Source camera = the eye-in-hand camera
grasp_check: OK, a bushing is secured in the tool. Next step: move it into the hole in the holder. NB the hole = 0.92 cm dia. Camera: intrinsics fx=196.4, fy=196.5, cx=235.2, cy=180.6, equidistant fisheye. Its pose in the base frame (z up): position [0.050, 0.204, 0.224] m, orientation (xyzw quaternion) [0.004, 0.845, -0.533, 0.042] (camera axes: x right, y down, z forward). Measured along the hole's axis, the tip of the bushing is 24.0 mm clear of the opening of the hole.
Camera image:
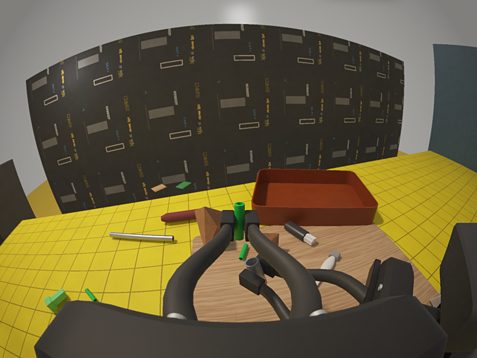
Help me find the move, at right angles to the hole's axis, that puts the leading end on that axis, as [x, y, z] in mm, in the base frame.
[-1.7, -0.5, 0.4]

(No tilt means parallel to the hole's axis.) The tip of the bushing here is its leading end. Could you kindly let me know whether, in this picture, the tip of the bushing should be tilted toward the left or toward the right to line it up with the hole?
The tip should be tilted toward the right.

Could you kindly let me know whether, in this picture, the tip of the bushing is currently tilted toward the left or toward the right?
The tip is tilted toward the left.

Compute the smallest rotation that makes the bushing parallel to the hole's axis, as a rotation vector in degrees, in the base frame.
[1, 20, 4]

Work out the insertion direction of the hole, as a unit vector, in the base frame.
[-0.27, 0.18, -0.94]

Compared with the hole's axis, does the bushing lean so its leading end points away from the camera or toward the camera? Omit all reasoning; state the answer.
away
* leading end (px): [238, 238]
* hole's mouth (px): [251, 261]
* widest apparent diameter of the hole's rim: 12 px
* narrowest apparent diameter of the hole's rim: 7 px
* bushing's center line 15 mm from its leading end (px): [239, 219]
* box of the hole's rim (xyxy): [245, 258, 257, 265]
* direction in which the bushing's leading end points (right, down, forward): [-0.01, 0.96, 0.26]
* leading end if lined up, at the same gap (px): [241, 237]
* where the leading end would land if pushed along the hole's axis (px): [249, 262]
